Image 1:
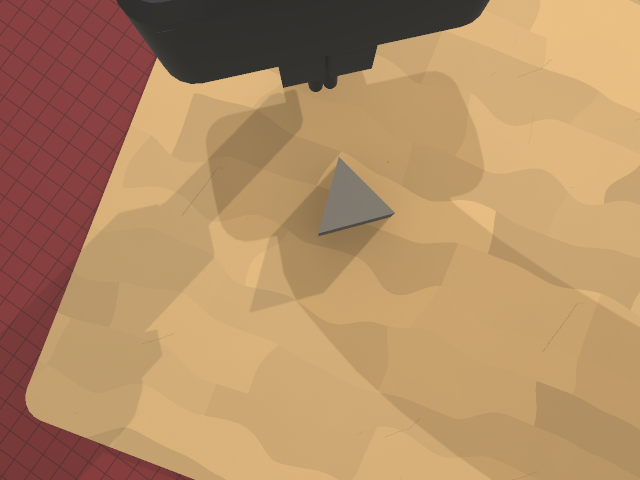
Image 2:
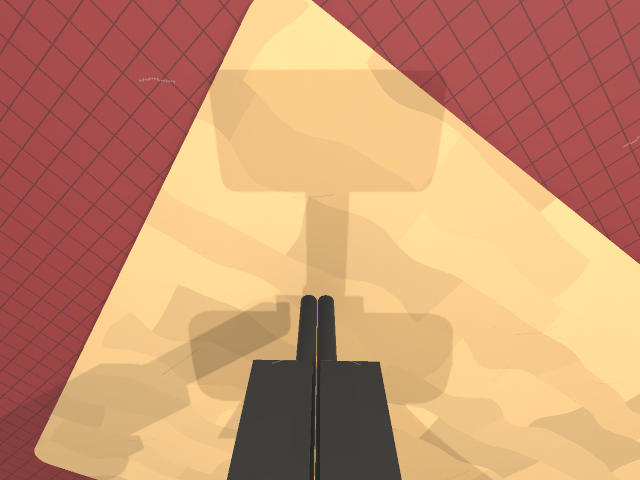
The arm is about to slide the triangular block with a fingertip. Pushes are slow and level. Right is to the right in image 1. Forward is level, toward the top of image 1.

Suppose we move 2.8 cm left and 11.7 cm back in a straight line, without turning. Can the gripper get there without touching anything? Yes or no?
Yes
